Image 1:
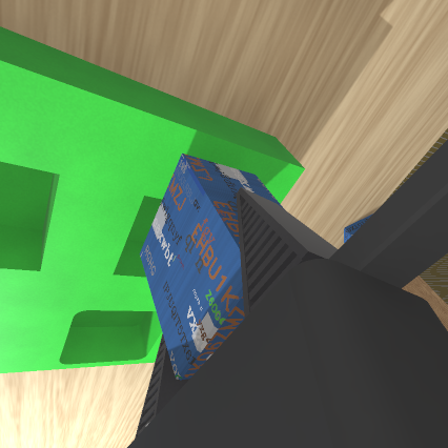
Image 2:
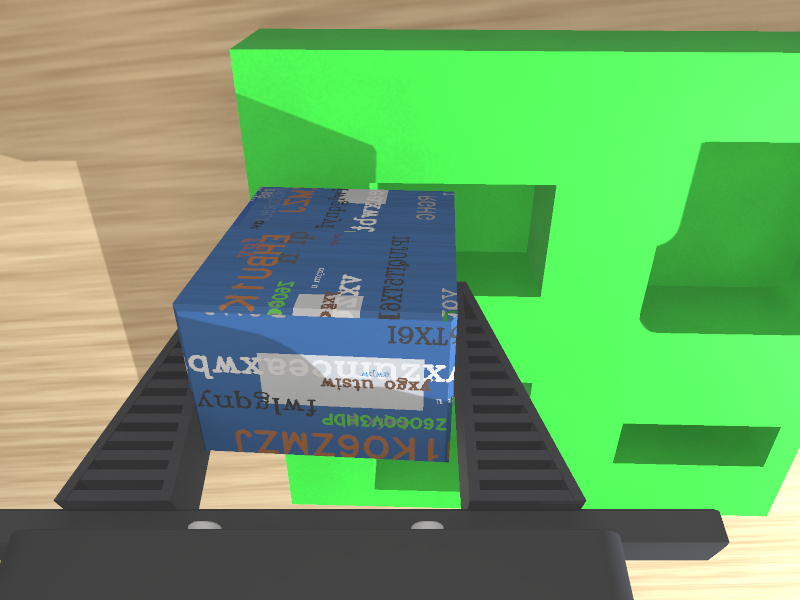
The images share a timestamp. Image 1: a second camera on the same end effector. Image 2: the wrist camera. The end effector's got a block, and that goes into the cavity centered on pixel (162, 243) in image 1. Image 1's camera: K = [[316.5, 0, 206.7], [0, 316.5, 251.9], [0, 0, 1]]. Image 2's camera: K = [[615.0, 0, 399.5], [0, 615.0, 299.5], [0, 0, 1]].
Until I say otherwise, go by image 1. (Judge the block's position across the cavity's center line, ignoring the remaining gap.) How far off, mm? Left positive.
-18 mm
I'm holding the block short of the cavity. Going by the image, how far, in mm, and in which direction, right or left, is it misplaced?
18 mm, right
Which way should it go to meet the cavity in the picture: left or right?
Left
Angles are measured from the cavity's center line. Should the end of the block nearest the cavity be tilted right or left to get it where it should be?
right
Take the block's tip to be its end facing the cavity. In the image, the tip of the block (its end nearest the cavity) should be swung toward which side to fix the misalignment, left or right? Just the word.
right
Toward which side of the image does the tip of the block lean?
Left
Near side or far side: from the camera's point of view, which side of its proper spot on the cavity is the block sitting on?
Near side
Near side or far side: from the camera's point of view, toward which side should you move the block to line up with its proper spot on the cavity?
Far side
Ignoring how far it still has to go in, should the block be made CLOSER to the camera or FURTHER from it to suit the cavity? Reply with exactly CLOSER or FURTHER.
FURTHER
